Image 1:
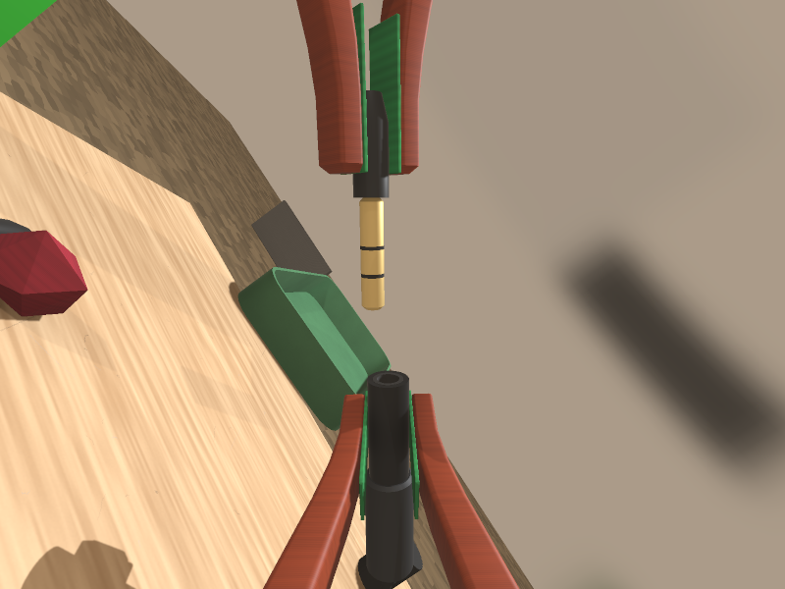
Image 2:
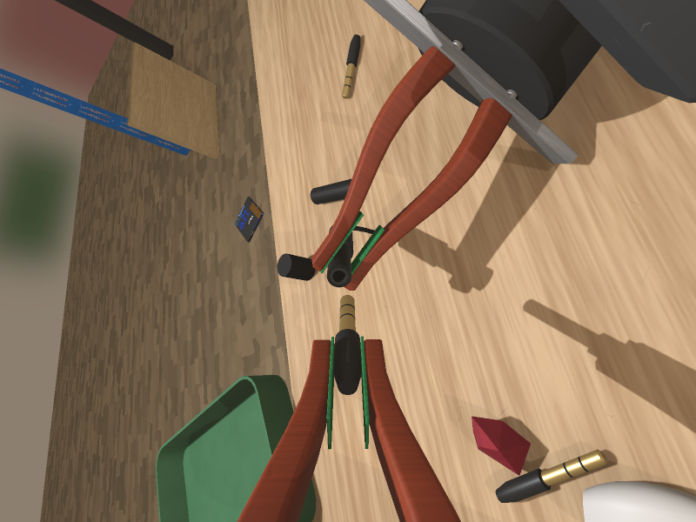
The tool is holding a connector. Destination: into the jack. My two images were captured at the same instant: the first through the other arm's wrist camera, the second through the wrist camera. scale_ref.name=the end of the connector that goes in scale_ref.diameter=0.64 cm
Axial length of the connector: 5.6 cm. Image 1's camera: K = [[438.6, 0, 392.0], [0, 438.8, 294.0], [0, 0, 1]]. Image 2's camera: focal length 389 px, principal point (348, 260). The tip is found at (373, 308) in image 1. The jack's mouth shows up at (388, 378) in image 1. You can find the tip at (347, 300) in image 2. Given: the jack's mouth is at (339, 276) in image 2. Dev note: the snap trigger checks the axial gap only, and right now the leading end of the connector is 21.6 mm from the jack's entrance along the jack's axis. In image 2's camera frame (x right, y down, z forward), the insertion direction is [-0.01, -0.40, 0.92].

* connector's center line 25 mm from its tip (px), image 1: (371, 217)
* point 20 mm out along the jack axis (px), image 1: (387, 312)
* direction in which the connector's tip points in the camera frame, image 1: [0.01, 0.98, 0.22]
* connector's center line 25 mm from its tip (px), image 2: (347, 332)
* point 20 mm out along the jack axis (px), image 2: (338, 295)
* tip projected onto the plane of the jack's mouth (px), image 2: (347, 278)
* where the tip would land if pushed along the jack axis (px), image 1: (374, 380)

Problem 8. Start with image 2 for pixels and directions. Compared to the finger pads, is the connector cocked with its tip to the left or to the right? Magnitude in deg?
0°

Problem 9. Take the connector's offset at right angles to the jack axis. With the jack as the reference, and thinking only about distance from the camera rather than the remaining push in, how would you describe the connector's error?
Further from the camera than the target

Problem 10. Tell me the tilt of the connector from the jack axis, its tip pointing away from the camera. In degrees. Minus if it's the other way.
0

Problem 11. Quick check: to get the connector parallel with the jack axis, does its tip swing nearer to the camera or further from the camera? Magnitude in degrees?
0°

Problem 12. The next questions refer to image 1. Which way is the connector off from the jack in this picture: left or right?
left
